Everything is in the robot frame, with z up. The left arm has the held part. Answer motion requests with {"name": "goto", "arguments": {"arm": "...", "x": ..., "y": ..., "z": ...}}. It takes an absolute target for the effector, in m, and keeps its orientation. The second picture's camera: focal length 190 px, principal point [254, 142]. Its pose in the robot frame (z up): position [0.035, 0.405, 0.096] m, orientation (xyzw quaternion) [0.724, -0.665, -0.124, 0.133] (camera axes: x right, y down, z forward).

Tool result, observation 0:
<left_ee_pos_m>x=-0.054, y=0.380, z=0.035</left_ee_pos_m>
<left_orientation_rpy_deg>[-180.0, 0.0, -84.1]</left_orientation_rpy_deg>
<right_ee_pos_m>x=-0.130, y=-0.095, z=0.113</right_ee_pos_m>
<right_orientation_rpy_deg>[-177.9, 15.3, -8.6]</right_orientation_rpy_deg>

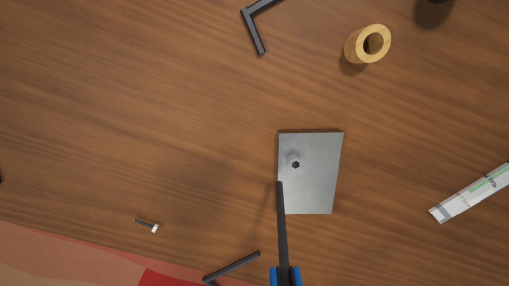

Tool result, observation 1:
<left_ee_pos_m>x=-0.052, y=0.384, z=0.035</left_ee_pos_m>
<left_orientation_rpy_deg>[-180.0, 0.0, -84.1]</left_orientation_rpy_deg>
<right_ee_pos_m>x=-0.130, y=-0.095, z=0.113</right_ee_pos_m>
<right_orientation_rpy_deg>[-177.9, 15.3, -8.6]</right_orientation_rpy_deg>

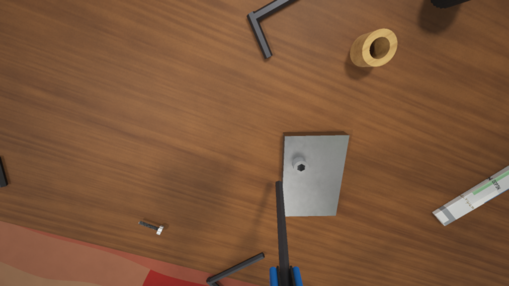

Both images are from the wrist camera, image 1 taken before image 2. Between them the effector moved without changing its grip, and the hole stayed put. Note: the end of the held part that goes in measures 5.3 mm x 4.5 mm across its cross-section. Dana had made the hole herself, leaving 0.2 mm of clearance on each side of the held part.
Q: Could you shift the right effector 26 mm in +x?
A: {"name": "goto", "arguments": {"arm": "right", "x": -0.104, "y": -0.095, "z": 0.113}}
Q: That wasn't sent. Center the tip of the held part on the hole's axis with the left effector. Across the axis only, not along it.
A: {"name": "goto", "arguments": {"arm": "left", "x": -0.041, "y": 0.370, "z": 0.035}}
